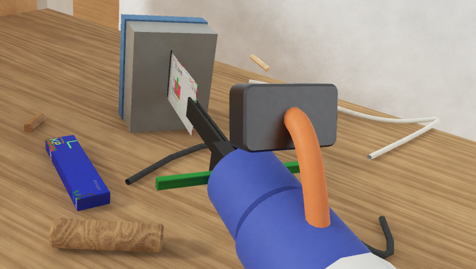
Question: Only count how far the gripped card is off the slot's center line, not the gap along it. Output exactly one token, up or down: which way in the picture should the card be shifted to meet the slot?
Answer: up
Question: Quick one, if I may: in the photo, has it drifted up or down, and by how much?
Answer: Down, 2.1 mm
